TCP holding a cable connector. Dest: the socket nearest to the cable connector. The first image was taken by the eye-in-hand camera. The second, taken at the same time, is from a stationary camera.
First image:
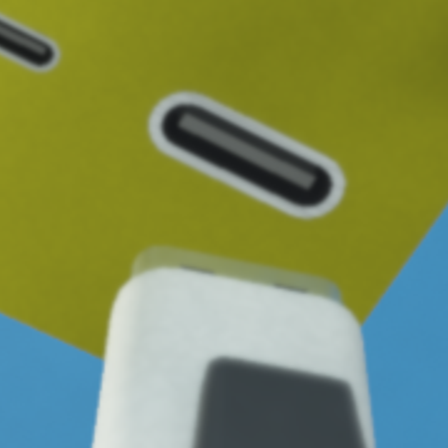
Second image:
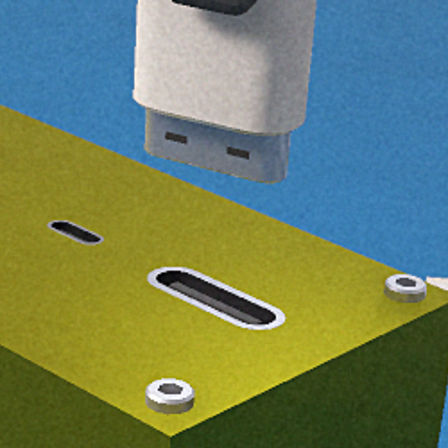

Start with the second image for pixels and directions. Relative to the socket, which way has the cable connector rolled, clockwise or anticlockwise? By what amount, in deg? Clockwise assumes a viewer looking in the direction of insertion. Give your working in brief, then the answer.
Across its tip, its midline runs from (147, 146) to (283, 180)
Matched to the socket, that would run from (160, 141) to (272, 186)
So it's rolled about 16° anticlockwise
Answer: 16° anticlockwise

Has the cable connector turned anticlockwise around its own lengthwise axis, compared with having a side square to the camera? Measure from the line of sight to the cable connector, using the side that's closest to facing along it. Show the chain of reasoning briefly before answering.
Across its tip, its midline runs from (147, 146) to (283, 180)
Square to the camera, that would run from (138, 157) to (290, 169)
So it's rolled about 25° clockwise
Answer: No

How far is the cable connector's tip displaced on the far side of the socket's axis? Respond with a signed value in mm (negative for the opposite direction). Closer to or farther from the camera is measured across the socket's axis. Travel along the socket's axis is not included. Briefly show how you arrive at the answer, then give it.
The second image: tip at (214, 163), socket at (215, 297)
The first image: tip at (237, 283), socket at (247, 155)
Let g be the gap along the axis, d the offset away from the second image's camera, and s the offset to the right in the second image
s ≈ -1.2 mm
In the second image it looks 16.6 mm out along the axis: 0.9 g + 0.43 d = 16.6
In the first image it looks 11.5 mm out along the axis: 0.52 g - 0.84 d - 0.18 s = 11.5
Solving: g = 19.2 mm, d = -1.6 mm
Answer: -1.6
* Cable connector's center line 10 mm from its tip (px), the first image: (236, 355)
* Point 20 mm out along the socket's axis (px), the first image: (247, 272)
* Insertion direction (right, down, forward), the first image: [0.00, -0.34, 0.94]
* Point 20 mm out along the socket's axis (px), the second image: (225, 153)
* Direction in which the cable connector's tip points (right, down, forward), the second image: [-0.08, 0.86, 0.50]
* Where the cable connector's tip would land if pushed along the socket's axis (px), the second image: (205, 302)
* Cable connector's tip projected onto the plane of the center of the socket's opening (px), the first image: (239, 171)
